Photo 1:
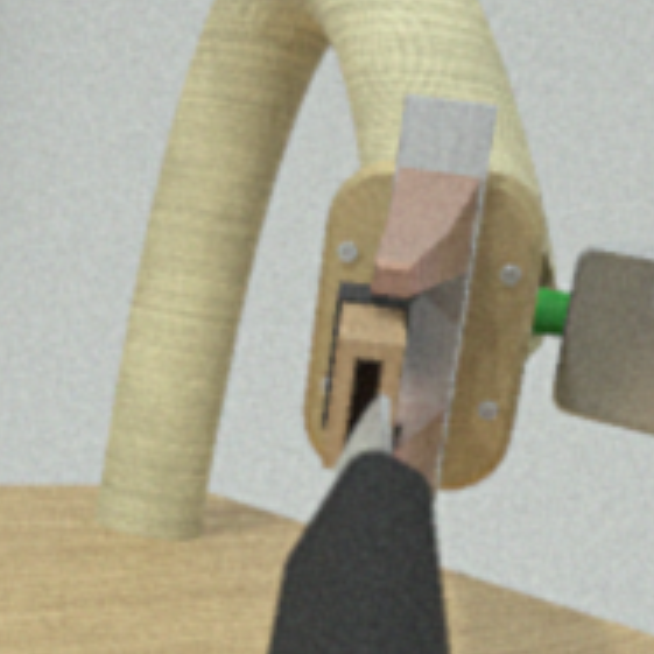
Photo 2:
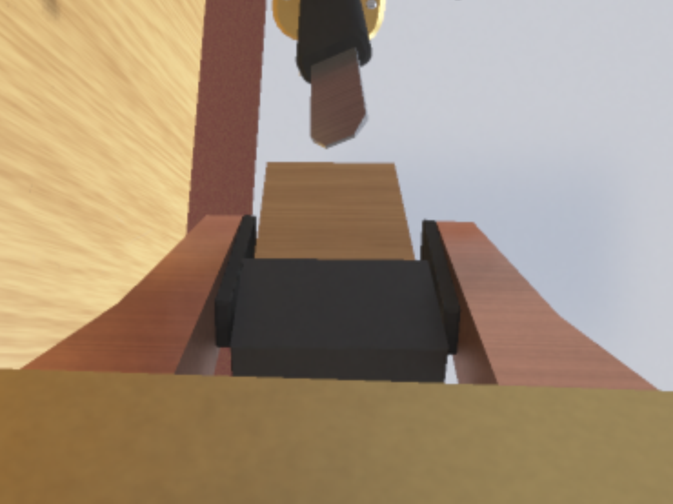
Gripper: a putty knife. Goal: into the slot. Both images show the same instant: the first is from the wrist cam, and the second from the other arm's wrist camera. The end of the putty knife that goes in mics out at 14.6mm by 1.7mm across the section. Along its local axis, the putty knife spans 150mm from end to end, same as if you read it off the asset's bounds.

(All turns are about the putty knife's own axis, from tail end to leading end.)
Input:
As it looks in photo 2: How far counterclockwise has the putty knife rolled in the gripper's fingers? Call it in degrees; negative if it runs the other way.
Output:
29
